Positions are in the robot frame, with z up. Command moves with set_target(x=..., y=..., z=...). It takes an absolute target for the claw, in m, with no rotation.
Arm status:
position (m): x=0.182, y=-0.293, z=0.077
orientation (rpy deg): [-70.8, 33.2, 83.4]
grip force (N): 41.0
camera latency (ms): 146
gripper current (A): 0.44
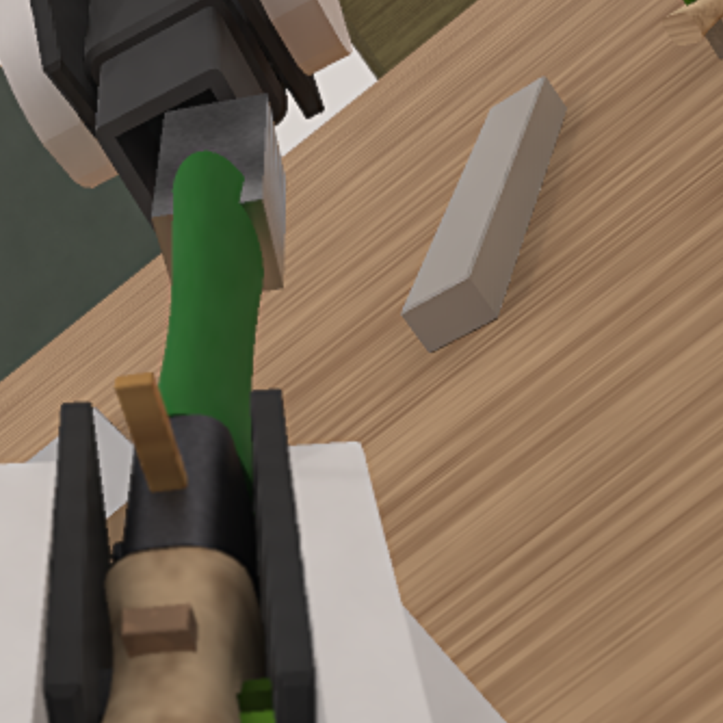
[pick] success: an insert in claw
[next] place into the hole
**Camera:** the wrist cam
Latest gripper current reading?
0.44 A
